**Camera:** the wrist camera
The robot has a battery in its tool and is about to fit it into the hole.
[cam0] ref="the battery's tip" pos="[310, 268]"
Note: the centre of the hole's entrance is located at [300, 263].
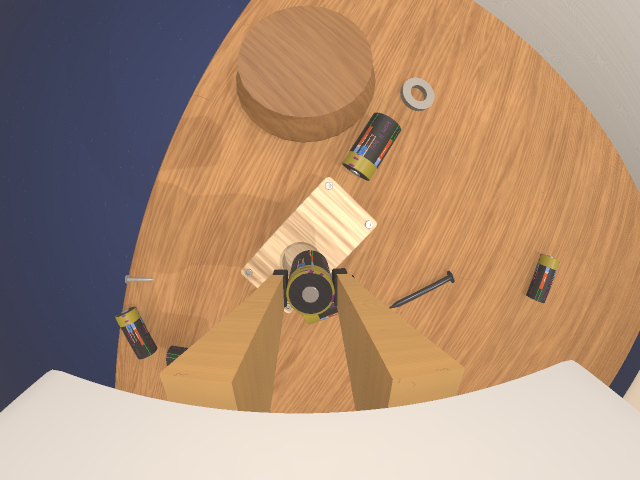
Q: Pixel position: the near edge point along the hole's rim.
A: [301, 244]

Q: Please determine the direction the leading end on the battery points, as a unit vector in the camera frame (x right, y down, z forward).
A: [-0.01, -0.19, 0.98]

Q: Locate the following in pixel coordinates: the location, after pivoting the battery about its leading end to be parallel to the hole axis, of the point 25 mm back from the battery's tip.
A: [310, 279]

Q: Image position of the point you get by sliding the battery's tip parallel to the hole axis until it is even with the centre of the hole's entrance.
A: [309, 264]
